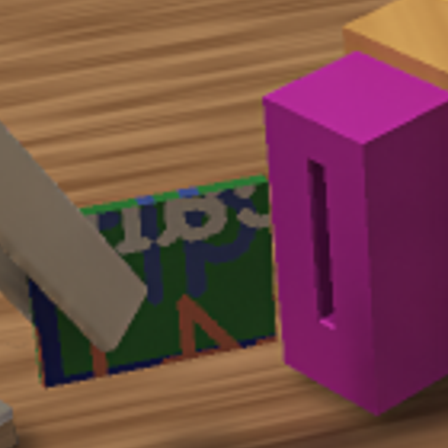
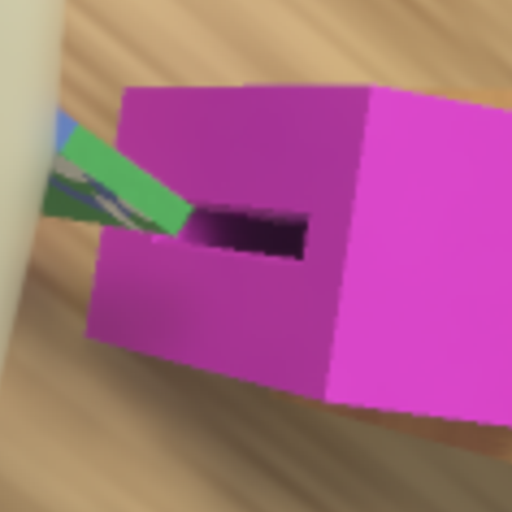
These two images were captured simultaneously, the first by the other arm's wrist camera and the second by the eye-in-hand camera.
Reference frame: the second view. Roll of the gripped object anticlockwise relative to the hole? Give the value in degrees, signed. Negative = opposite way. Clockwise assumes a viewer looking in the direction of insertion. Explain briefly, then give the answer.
Across its leading end, its midline runs from (102, 226) to (119, 198)
Matched to the hole, that would run from (102, 226) to (119, 198)
So it's rolled about 0°
Answer: 0
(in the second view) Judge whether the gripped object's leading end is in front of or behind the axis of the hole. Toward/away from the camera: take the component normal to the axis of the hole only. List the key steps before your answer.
The second view: leading end at (110, 212), hole at (225, 229)
The first view: leading end at (270, 259), hole at (321, 245)
Let g be the gap along the axis, d the offset away from the second view's camera, and s the offset downward in the second view
s ≈ 0.1 mm
In the second view it looks 7.4 mm out along the axis: 0.92 g + 0.4 d = 7.4
In the first view it looks -1.5 mm across the axis (down is positive): 0.77 d + 0.63 s = -1.5
Solving: g = 8.9 mm, d = -2.0 mm
Answer: in front
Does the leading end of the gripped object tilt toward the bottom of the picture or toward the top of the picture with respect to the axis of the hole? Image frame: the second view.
down
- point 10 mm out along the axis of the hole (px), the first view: (265, 275)
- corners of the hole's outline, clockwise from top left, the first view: (309, 161), (322, 167), (332, 326), (320, 320)
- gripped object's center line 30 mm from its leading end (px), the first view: (46, 303)
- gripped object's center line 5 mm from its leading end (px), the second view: (50, 169)
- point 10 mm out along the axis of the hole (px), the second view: (85, 207)
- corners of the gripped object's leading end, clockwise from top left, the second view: (53, 190), (195, 208), (177, 238), (37, 215)
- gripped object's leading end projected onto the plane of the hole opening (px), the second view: (236, 232)
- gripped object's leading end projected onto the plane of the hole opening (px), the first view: (320, 232)
